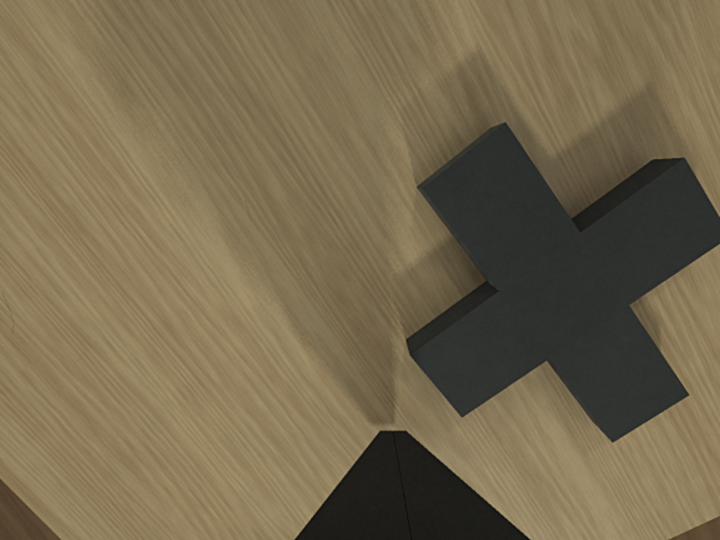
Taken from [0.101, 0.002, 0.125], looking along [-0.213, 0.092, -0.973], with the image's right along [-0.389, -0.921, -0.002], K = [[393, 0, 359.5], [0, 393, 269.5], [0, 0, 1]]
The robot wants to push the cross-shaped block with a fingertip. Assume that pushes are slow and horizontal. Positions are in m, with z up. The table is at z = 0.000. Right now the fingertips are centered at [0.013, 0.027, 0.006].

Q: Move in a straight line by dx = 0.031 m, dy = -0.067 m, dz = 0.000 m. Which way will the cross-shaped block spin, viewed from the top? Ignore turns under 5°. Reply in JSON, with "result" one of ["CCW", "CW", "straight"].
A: {"result": "straight"}

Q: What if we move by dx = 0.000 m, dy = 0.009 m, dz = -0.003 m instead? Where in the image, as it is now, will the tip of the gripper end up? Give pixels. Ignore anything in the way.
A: [369, 447]

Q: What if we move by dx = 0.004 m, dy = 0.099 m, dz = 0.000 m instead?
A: [137, 527]
